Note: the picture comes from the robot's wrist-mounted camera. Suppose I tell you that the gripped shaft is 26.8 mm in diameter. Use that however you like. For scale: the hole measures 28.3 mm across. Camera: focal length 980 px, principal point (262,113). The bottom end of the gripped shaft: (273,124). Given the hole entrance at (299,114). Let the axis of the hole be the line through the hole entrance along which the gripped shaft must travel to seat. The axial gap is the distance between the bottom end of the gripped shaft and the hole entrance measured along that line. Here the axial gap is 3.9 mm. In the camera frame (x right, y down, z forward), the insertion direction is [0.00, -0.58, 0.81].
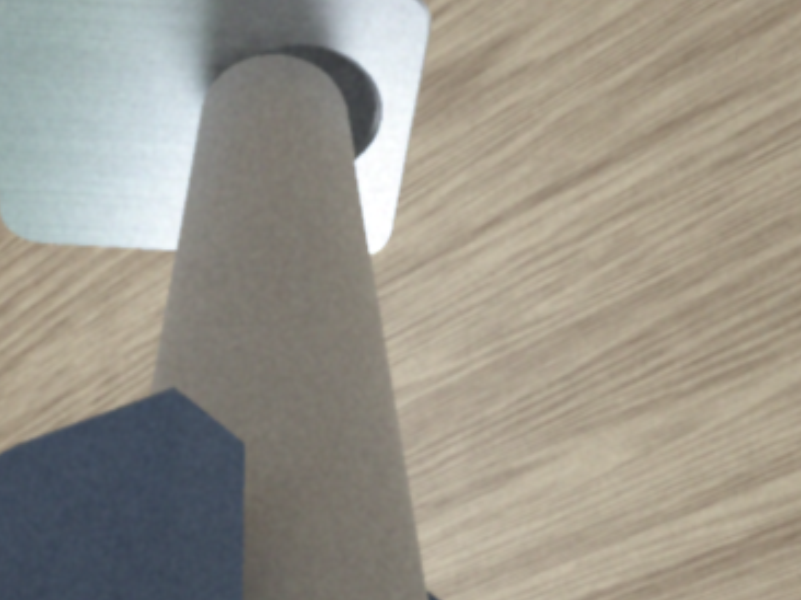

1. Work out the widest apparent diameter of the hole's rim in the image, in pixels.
153
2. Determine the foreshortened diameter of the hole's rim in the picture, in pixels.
124
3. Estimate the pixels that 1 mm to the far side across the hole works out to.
4.4
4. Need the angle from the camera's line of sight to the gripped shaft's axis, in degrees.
24
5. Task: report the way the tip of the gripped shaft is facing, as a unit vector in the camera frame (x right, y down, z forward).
[0.01, -0.40, 0.92]
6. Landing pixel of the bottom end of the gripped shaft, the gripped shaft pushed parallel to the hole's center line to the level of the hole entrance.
(273,111)
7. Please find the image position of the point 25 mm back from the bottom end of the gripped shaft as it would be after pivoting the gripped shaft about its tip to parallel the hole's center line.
(274,217)
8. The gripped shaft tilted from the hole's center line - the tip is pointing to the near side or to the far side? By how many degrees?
12 degrees to the far side
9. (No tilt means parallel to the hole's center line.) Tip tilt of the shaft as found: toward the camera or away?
As found, the tip is tilted 12° away from the camera.
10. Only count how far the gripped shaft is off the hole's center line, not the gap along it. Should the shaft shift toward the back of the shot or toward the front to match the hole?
Toward the back
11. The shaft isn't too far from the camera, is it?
No, it isn't.
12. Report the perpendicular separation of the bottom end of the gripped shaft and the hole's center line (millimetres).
5
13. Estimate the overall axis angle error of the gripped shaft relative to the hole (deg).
12
